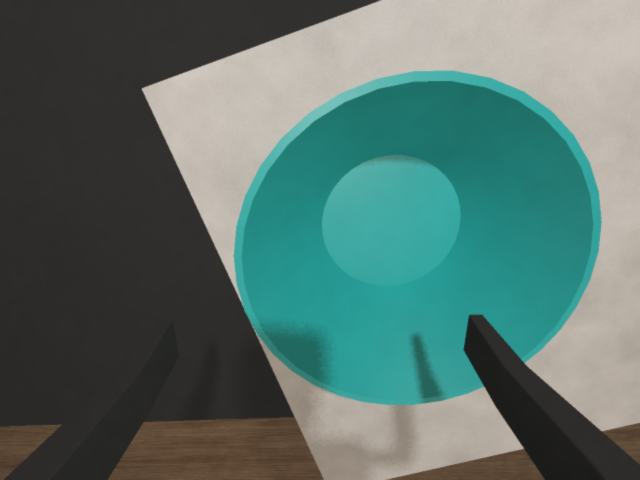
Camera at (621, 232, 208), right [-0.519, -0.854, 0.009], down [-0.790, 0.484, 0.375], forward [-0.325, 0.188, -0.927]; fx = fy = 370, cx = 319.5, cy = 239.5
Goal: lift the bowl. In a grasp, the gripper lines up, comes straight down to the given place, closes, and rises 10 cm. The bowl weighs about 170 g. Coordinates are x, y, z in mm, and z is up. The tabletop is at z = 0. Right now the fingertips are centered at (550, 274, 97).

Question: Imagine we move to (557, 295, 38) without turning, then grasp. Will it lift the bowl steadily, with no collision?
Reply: No
